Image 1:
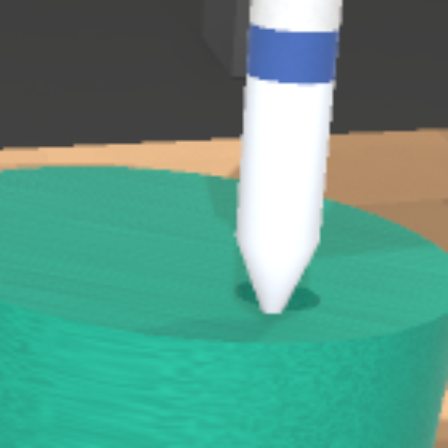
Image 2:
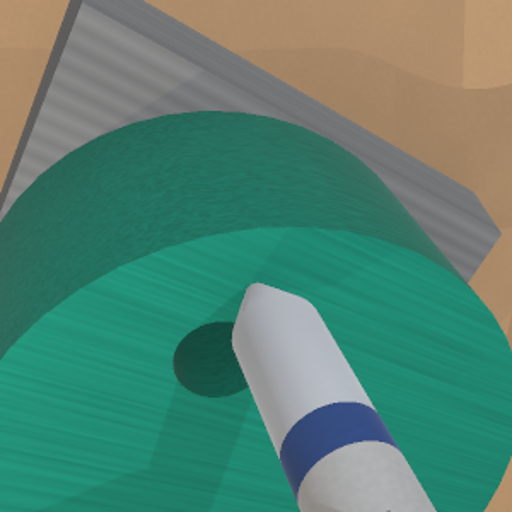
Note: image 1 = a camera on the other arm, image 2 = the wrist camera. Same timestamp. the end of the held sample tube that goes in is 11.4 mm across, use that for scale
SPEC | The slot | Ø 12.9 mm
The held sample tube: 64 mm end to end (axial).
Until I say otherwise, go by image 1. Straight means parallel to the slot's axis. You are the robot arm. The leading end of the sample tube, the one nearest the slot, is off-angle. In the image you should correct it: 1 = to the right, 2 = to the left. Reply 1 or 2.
2
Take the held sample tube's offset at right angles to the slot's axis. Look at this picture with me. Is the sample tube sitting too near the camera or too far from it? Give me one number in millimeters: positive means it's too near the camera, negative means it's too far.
+12 mm
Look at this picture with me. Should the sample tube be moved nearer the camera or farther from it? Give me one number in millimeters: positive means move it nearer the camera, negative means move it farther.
-12 mm
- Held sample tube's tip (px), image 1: (271, 310)
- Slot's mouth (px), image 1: (277, 295)
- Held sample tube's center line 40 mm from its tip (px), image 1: (296, 6)
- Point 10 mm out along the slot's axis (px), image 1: (286, 228)
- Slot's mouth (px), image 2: (219, 360)
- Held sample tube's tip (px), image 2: (256, 292)
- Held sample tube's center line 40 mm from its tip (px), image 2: (361, 501)
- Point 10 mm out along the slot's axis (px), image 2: (232, 403)
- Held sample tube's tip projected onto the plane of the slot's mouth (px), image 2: (253, 286)
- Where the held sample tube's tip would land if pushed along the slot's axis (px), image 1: (270, 321)
